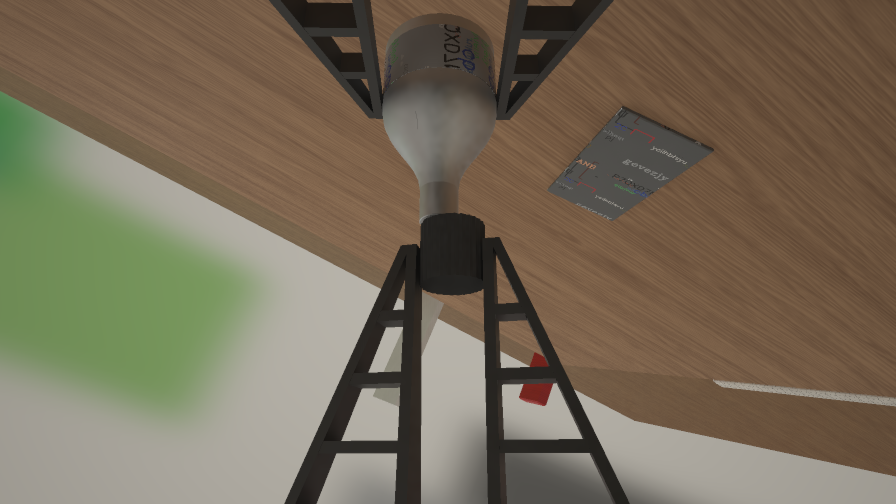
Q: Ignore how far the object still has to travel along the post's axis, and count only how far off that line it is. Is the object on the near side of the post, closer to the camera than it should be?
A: Yes
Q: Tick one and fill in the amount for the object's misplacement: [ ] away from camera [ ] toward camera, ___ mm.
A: Toward camera, 2.2 mm
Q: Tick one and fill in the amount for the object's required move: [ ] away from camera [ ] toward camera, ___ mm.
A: Away from camera, 2.2 mm
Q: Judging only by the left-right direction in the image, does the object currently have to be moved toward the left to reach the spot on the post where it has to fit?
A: Yes
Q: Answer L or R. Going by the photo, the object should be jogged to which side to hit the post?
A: L
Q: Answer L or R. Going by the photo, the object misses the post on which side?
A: R
